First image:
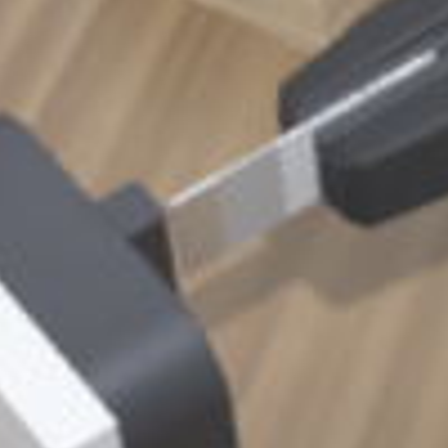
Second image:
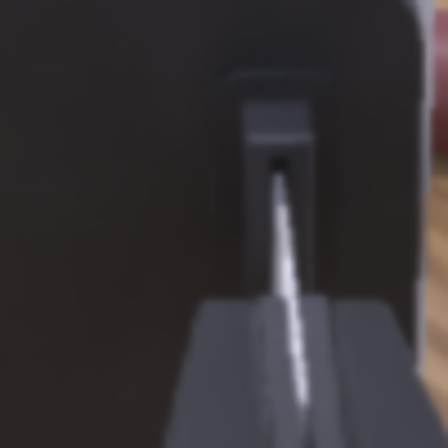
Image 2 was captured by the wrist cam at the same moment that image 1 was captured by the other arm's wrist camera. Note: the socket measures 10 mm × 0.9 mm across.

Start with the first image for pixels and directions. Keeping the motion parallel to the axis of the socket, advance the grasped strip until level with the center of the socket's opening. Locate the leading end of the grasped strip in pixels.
(163, 249)

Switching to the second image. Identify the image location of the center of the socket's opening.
(280, 224)

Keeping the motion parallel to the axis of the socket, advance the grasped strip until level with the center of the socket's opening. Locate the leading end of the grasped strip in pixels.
(277, 225)

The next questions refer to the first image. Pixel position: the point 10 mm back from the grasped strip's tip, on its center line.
(282, 179)

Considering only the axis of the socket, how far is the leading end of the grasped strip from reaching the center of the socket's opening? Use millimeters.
1.3 mm

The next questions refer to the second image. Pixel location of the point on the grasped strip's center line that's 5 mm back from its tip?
(282, 276)

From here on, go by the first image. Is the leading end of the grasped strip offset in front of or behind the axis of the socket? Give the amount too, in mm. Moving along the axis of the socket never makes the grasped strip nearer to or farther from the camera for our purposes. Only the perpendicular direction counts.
0.1 mm in front

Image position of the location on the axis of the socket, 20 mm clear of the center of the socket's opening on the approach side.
(368, 126)

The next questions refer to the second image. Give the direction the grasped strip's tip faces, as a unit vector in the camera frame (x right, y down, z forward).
[0.00, -0.43, 0.90]

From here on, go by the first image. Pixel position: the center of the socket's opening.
(161, 247)

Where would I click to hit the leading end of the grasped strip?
(177, 241)

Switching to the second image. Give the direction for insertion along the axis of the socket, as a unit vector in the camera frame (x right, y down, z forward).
[0.00, -0.43, 0.90]

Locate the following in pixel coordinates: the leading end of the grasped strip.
(278, 235)

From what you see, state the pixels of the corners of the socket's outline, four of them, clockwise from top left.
(272, 161), (286, 160), (286, 285), (273, 286)

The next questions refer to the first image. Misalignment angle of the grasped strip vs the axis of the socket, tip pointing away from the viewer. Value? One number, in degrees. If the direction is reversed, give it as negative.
0.0

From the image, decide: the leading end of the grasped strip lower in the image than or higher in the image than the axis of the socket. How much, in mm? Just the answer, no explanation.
0.2 mm lower
